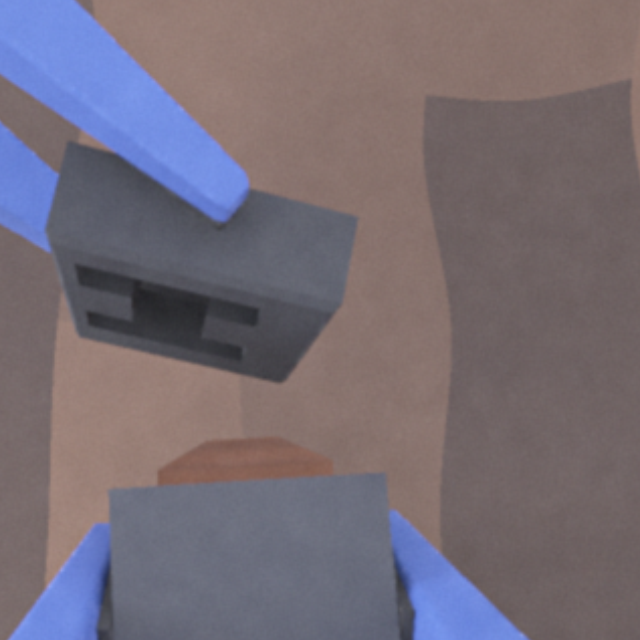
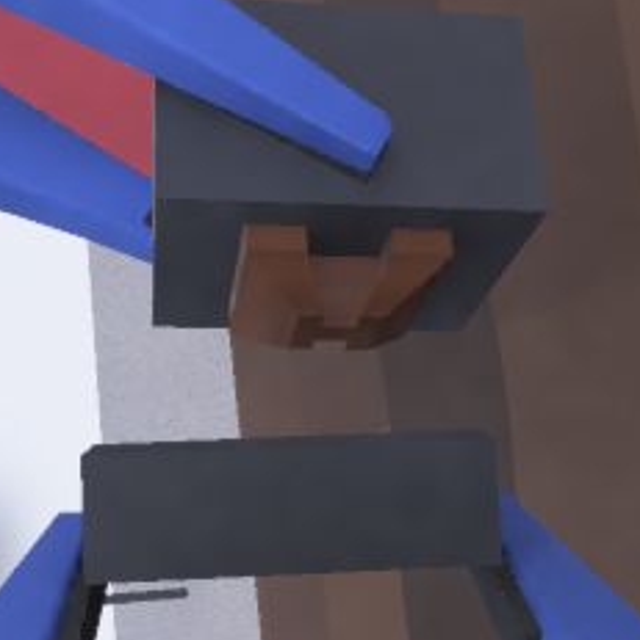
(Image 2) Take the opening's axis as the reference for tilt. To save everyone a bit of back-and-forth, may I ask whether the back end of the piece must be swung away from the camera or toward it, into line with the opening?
Toward

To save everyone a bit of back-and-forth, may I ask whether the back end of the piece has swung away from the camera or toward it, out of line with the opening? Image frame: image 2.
Away

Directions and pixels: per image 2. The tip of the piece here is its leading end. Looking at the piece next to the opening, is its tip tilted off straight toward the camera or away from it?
Its tip is tilted off toward the camera.

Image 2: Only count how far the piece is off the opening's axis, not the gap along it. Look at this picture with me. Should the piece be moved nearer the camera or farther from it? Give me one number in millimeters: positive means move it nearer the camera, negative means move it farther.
+20.1 mm

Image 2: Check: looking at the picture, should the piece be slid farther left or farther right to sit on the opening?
Farther left
